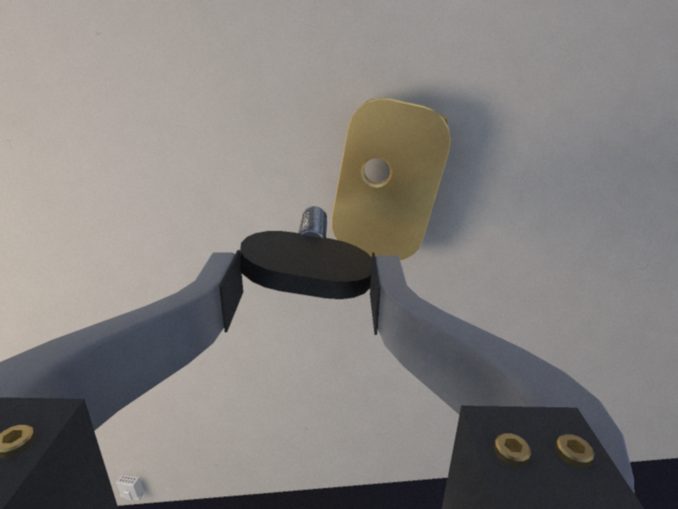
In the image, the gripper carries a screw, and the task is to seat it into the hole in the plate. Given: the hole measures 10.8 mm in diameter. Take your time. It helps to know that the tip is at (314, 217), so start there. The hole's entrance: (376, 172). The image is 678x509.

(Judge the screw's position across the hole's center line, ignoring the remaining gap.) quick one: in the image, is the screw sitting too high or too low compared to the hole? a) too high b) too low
b

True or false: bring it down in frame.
False

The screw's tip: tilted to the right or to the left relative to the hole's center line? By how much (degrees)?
12° left

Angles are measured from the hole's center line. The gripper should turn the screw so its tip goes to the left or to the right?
So the tip goes to the right.

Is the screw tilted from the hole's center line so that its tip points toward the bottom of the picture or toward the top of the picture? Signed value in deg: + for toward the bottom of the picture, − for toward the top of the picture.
0

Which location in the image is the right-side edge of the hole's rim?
(389, 172)

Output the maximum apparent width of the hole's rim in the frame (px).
27

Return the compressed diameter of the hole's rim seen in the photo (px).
26

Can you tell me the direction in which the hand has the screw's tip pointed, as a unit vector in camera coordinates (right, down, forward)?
[0.01, -0.43, 0.90]

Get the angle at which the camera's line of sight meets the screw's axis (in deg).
21

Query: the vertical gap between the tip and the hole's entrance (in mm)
20.5

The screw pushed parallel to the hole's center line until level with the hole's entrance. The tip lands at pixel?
(327, 201)
